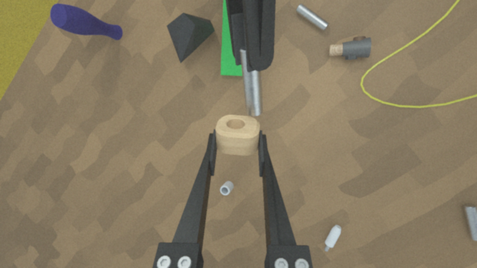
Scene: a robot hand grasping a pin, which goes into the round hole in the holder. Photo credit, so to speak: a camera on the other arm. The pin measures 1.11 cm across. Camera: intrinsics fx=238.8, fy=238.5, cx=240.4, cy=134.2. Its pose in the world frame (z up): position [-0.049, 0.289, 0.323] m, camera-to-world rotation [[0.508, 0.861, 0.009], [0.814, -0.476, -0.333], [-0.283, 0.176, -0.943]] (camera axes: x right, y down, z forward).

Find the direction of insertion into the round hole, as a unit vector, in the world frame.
[0.67, -0.60, -0.43]

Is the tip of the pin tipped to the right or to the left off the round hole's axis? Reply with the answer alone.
right

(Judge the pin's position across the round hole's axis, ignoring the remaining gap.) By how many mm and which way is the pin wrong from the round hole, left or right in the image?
11.7 mm right

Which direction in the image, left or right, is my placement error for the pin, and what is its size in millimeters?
Right, 11.7 mm

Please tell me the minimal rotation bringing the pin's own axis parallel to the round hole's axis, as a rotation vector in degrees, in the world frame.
[-4, -1, -6]

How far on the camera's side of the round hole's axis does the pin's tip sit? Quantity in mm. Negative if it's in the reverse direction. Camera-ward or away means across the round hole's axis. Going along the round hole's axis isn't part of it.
-8.9

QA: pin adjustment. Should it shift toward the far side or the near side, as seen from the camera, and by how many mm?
Near side, 8.9 mm
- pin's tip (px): (254, 112)
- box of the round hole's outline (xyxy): [226, 118, 244, 128]
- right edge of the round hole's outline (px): (244, 123)
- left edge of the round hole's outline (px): (226, 122)
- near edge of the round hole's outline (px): (235, 128)
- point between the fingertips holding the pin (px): (253, 65)
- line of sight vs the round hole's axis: 55°
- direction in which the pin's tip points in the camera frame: [0.10, 0.78, 0.62]
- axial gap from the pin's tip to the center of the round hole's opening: 3.2 mm
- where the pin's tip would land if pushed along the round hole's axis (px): (254, 116)
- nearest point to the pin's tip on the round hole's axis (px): (235, 119)
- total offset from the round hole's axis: 14.7 mm
